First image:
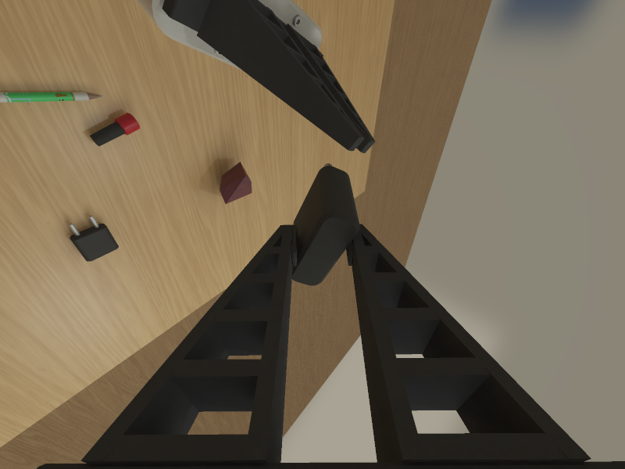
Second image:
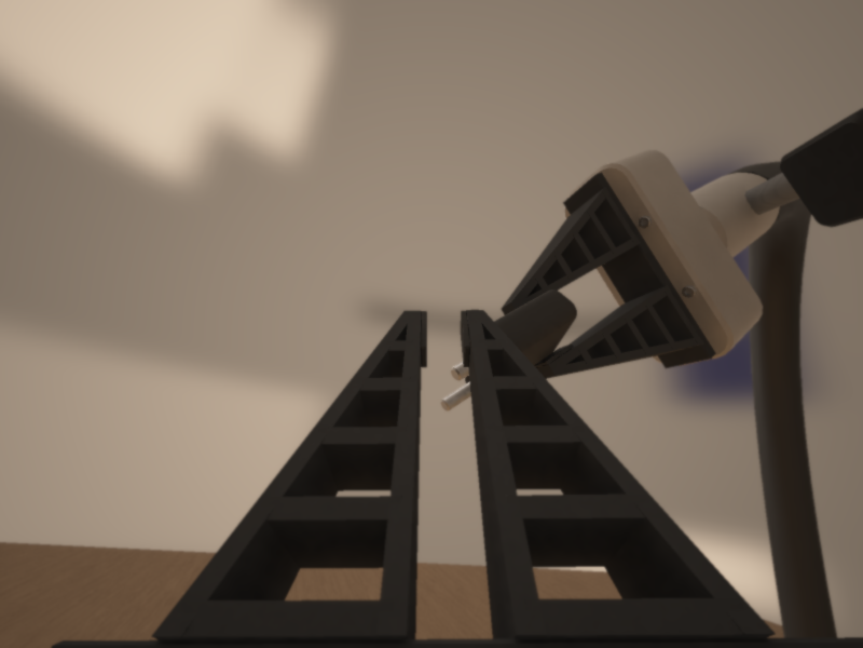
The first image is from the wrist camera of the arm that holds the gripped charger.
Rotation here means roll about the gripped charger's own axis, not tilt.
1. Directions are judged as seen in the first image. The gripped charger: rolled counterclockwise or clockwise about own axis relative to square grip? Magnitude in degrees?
25° clockwise
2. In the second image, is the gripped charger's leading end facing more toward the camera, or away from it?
Toward
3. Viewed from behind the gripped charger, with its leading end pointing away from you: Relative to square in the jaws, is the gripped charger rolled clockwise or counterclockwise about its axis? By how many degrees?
25° clockwise
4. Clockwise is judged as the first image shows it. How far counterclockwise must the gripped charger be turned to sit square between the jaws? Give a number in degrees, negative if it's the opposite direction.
25
